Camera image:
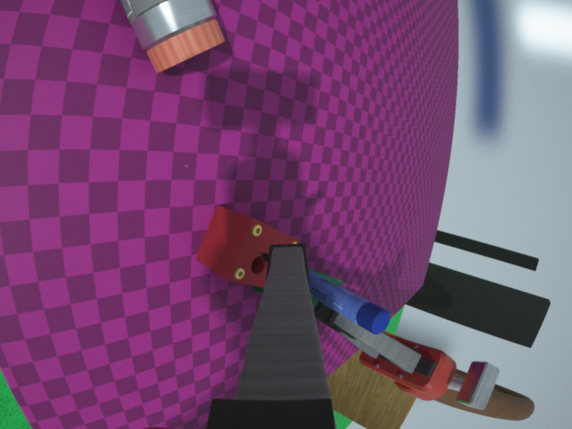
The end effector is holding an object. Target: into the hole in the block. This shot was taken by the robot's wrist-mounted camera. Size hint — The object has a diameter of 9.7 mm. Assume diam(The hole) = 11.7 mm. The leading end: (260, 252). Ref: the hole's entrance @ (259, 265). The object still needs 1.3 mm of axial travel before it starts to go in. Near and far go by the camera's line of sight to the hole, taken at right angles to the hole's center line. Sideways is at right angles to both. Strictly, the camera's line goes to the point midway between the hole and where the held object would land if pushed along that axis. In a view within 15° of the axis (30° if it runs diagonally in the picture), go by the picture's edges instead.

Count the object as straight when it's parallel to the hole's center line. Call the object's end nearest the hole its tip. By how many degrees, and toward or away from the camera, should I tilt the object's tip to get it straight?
17.2 degrees, toward the camera.
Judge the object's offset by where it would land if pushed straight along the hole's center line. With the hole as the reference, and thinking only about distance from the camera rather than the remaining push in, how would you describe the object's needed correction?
Further from the camera
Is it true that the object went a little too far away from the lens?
No
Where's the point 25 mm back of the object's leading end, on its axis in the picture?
(282, 266)
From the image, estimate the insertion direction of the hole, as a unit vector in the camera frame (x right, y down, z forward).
[-0.75, -0.23, 0.62]
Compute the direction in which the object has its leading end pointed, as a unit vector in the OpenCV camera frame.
[-0.53, -0.17, 0.83]
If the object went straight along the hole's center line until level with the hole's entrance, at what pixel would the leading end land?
(258, 252)
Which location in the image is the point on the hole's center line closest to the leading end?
(260, 266)
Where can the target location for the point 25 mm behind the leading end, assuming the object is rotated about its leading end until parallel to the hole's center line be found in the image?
(292, 267)
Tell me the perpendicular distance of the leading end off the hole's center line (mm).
9.2
